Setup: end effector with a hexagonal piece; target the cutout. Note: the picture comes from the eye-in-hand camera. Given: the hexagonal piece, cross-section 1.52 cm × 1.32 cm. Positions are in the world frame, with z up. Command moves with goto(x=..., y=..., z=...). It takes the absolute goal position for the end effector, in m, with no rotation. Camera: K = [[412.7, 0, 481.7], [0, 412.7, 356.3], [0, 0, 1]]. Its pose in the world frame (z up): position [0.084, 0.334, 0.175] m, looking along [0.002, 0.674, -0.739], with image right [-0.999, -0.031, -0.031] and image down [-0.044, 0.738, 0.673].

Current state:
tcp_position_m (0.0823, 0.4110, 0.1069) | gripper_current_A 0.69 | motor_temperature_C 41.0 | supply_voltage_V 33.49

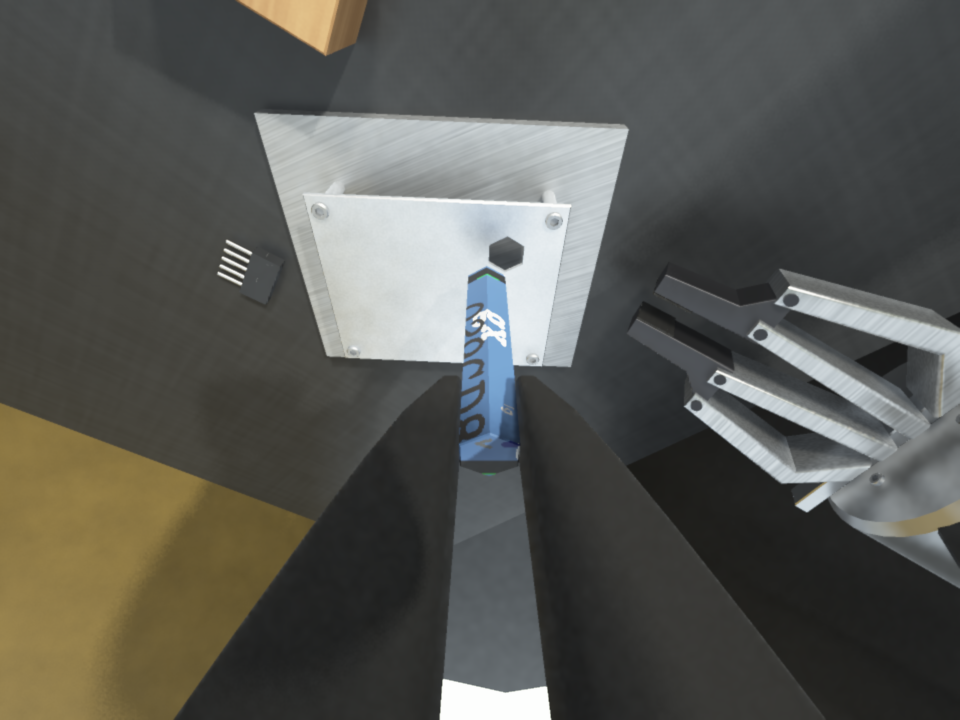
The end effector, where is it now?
(0.0823, 0.4110, 0.1069)
